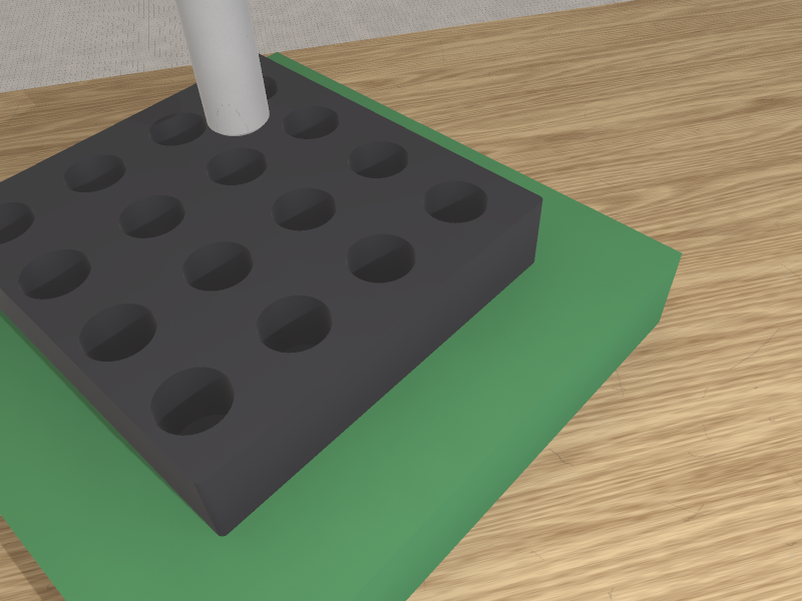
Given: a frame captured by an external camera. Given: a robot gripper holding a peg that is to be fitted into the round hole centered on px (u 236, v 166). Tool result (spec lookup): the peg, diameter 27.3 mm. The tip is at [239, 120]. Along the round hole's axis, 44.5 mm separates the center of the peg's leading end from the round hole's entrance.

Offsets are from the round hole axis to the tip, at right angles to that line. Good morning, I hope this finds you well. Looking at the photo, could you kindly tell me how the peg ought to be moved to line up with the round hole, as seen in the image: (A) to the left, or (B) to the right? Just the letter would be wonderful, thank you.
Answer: A
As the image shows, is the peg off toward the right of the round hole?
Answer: Yes
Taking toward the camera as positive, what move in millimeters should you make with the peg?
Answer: -29.8 mm
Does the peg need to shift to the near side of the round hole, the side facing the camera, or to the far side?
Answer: far
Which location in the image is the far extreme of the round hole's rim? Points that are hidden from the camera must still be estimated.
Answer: [232, 148]
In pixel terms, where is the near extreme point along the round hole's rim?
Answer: [240, 184]
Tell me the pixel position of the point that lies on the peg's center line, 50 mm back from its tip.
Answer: [214, 11]
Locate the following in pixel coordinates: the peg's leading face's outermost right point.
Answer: [265, 116]
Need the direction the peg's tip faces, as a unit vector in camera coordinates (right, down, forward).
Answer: [0.03, 0.68, 0.73]
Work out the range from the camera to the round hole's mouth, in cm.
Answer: 39.4 cm
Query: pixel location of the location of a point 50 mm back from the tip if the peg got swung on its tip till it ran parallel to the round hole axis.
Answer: [214, 11]
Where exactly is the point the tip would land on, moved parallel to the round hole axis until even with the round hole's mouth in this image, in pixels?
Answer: [256, 199]
